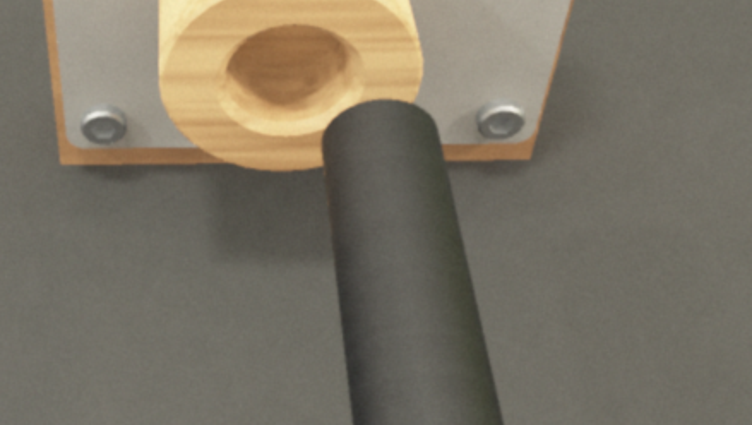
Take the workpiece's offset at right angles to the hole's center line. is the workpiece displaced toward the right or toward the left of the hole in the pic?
toward the right
